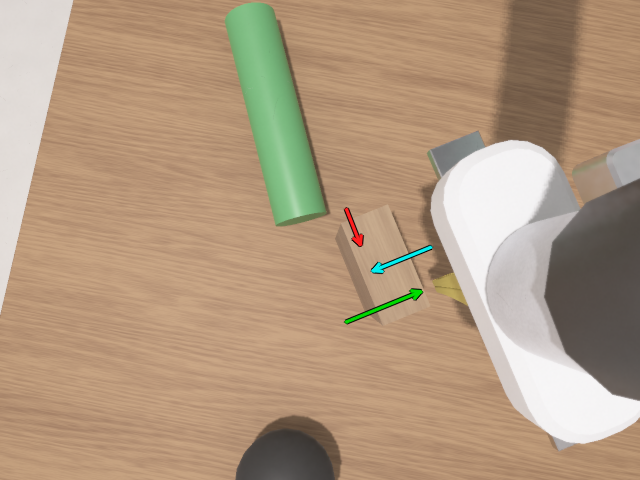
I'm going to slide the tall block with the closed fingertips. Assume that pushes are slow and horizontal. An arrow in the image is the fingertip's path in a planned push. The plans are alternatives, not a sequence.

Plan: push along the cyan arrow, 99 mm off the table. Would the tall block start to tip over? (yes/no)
yes

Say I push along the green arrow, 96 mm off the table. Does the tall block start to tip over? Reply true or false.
true
